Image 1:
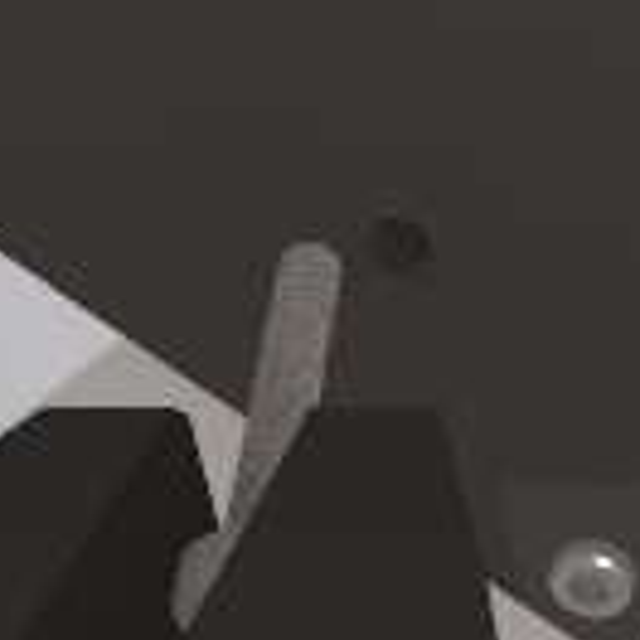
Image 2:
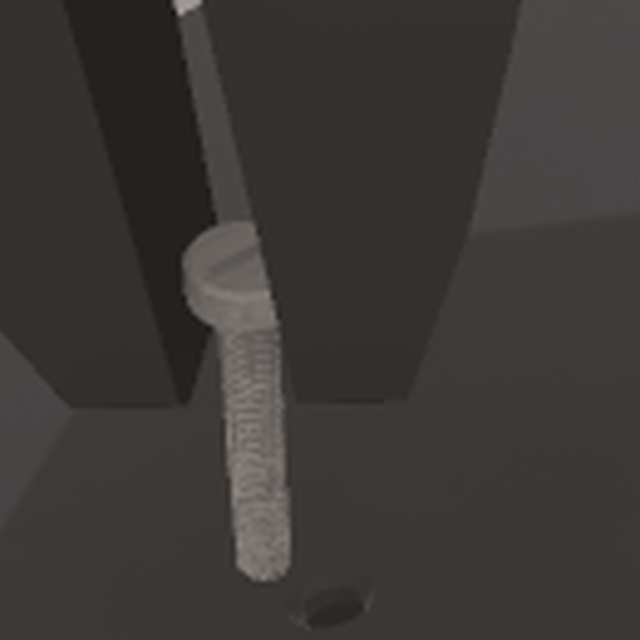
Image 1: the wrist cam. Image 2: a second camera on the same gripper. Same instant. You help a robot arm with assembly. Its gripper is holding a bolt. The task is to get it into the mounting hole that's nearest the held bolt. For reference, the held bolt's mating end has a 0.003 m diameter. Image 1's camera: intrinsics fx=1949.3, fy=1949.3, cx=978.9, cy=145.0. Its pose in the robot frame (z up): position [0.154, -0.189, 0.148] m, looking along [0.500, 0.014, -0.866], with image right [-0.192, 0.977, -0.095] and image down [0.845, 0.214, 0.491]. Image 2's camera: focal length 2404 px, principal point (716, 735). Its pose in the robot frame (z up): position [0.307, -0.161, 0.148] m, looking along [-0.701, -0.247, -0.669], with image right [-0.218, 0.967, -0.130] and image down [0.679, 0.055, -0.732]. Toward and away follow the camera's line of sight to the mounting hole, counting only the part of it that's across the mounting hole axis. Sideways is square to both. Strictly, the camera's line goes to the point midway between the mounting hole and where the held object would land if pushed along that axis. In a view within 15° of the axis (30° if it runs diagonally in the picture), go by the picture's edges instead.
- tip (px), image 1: (311, 264)
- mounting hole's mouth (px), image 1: (394, 252)
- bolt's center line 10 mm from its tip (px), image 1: (283, 409)
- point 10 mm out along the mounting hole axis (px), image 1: (317, 368)
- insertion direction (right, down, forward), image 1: [0.10, -0.49, 0.87]
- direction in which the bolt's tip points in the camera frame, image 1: [-0.14, -0.62, 0.78]
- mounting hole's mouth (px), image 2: (330, 599)
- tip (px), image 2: (264, 561)
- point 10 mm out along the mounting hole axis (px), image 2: (285, 452)
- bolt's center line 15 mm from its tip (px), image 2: (250, 359)
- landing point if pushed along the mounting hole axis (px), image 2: (275, 596)
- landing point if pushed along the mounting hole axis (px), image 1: (330, 237)

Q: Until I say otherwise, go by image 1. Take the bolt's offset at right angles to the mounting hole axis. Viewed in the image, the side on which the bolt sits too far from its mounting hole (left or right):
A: Left

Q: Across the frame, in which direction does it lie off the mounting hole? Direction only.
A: left

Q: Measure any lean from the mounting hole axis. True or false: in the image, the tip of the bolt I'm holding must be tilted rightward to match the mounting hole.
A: True

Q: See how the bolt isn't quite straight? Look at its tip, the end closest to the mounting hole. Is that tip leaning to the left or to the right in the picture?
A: Left

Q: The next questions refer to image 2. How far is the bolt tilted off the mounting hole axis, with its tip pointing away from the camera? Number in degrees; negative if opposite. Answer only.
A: 13

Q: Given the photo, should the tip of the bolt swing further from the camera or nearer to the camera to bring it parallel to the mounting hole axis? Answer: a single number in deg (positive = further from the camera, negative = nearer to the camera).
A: -13

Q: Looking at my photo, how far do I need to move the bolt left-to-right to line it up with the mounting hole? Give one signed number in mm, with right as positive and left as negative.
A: +2.8 mm

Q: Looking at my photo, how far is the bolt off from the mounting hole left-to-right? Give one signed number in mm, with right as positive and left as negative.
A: -2.8 mm
